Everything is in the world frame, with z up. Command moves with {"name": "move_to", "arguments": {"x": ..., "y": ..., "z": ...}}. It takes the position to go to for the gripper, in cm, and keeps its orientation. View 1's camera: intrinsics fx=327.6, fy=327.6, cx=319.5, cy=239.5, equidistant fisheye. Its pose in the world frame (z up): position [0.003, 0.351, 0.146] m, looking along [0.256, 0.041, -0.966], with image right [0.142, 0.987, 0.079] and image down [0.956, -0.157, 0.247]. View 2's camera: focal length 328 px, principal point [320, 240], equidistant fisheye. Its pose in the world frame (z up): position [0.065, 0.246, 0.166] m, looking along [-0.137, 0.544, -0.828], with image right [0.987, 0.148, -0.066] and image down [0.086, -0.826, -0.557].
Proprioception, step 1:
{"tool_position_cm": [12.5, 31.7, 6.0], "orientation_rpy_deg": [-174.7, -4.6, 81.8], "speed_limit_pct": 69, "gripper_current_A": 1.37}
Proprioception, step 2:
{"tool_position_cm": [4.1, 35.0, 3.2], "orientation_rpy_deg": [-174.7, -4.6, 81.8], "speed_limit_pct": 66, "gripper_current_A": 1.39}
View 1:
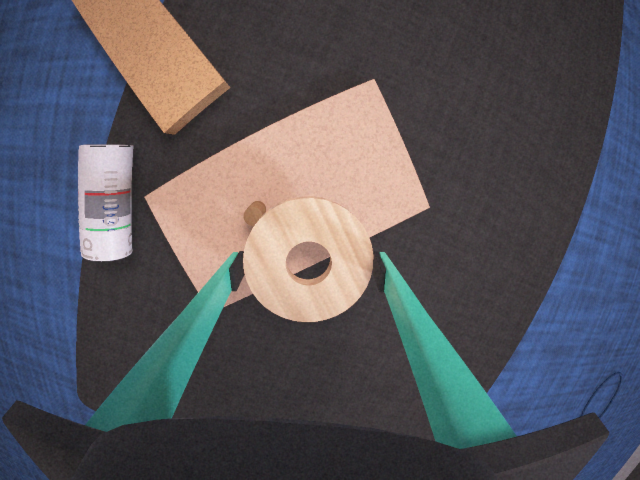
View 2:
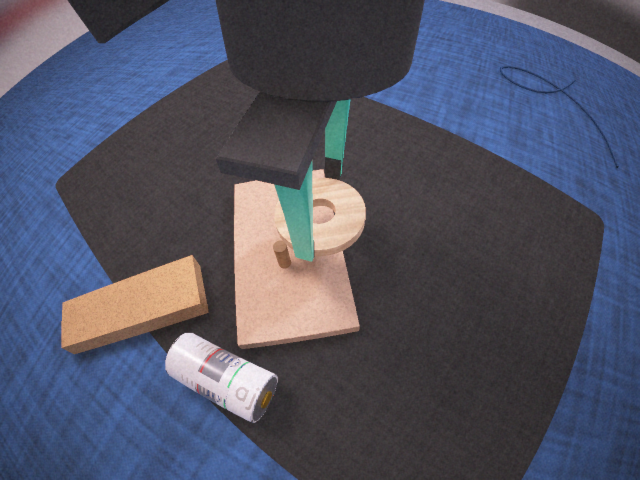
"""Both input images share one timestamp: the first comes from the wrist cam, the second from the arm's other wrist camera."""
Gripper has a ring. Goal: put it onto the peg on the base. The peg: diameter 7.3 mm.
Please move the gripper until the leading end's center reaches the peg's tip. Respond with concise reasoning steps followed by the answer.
Now at [4.1, 35.0, 3.2]
Move by [-1.9, -1.8, -0.3]
x: 4.1 - 1.9 = 2.2
y: 35.0 - 1.8 = 33.2
z: 3.2 - 0.3 = 2.9
Answer: {"name": "move_to", "arguments": {"x": 2.2, "y": 33.2, "z": 2.9}}

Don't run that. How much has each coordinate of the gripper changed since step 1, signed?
[-8.4, 3.3, -2.8]

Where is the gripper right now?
[4.1, 35.0, 3.2]
